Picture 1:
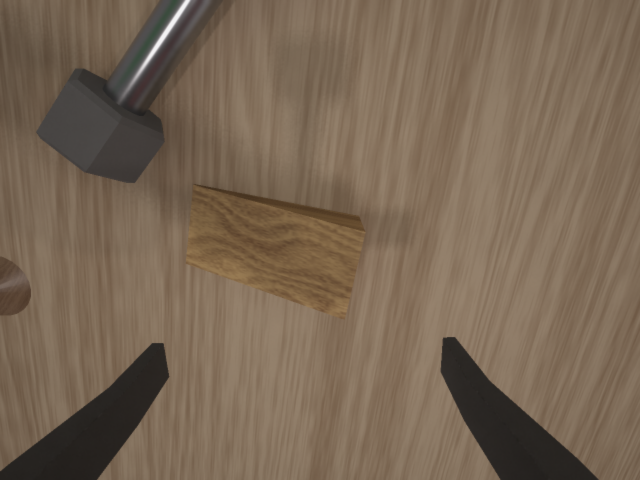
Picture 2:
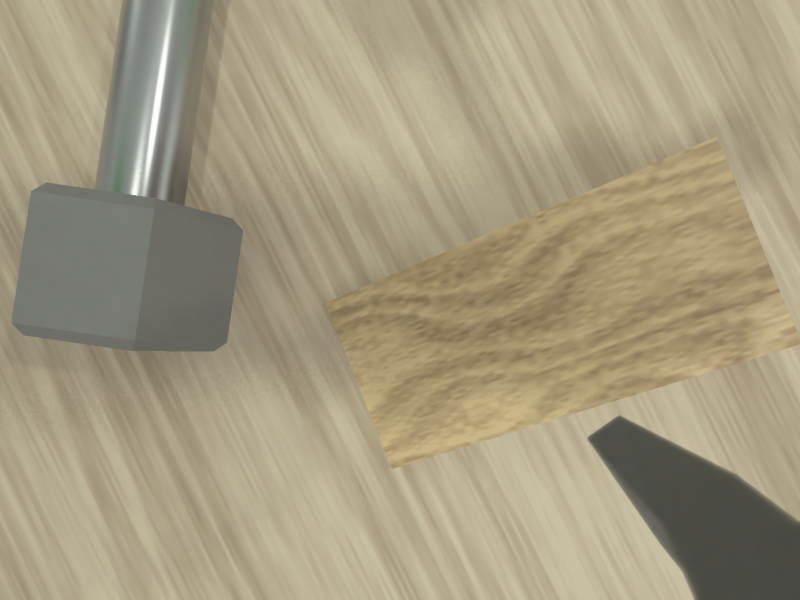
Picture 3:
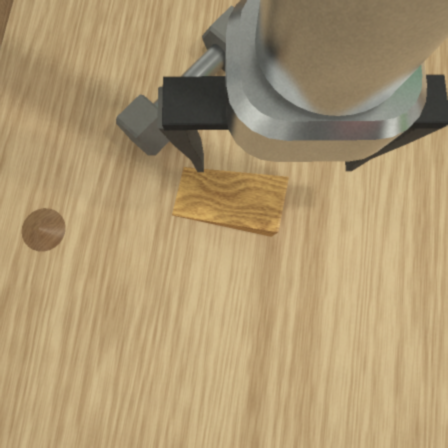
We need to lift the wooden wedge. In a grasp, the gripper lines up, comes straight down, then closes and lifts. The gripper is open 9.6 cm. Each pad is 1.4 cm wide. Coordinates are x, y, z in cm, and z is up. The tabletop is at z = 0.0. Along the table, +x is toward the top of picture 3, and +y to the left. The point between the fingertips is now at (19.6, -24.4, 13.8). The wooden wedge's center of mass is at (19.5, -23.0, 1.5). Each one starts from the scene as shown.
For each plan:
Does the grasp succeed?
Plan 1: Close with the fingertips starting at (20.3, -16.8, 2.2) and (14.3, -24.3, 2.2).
No.
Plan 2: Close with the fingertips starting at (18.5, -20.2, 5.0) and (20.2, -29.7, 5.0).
No.
